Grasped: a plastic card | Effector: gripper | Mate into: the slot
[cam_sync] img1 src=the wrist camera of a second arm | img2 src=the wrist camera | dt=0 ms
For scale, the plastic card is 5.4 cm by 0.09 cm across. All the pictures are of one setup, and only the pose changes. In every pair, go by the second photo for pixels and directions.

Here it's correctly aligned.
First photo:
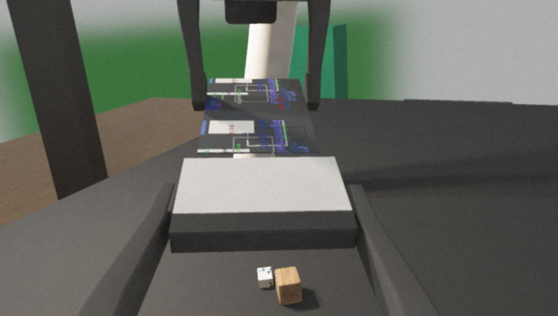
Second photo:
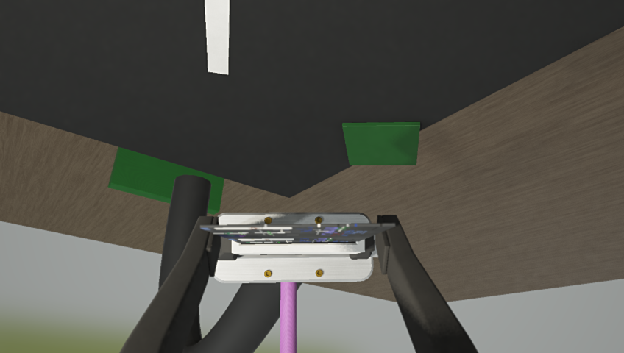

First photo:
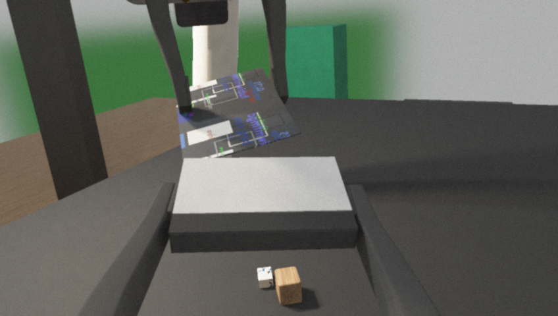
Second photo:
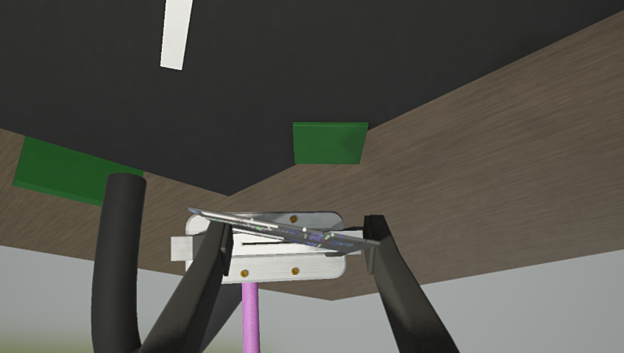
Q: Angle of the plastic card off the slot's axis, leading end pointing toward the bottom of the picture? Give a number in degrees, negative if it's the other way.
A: 0.1
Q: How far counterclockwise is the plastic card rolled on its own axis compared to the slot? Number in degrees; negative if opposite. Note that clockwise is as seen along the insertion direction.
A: -12.6
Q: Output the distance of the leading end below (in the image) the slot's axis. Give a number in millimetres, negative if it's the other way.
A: 0.4
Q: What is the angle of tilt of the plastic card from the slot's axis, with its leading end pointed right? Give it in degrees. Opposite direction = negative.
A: 9.8
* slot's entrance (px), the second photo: [300, 241]
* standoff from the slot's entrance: 13.2 mm

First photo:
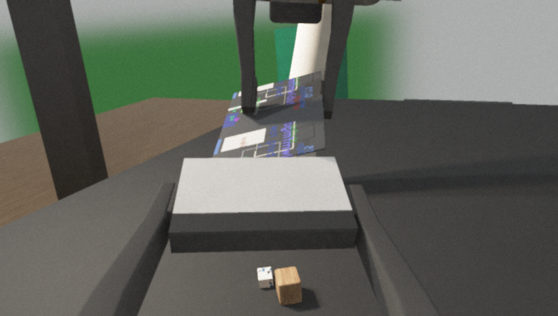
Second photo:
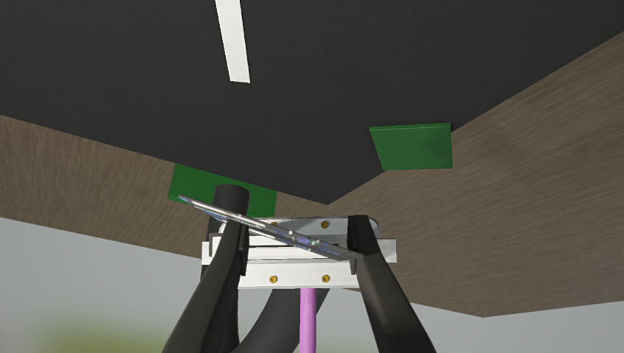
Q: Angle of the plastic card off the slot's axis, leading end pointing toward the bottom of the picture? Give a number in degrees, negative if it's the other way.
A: -1.1
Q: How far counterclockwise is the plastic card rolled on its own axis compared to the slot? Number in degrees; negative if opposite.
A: -18.7
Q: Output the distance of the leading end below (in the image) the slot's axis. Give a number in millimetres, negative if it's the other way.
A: -1.6
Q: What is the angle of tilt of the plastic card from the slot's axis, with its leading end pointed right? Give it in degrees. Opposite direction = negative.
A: -7.2
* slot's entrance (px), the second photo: [279, 245]
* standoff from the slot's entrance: 5.7 mm

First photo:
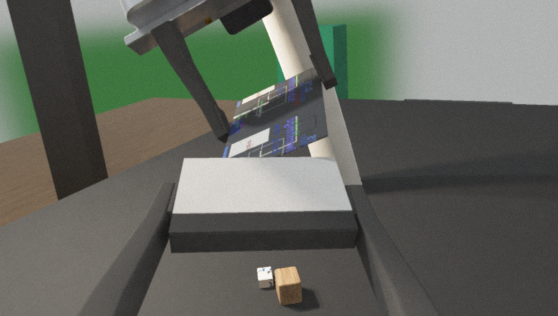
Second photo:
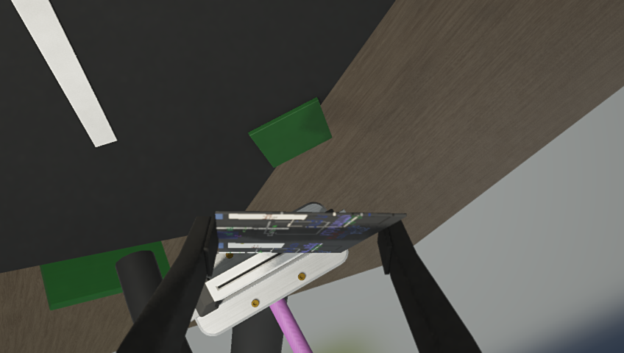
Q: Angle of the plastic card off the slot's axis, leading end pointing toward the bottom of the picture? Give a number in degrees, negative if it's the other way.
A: 3.4
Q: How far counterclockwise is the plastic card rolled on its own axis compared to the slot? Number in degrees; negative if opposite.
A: -28.6
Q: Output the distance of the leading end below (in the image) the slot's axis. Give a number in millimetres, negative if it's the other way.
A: -2.1
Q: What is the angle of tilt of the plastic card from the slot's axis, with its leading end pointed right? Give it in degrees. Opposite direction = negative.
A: -5.0
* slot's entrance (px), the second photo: [272, 257]
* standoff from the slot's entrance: 5.2 mm
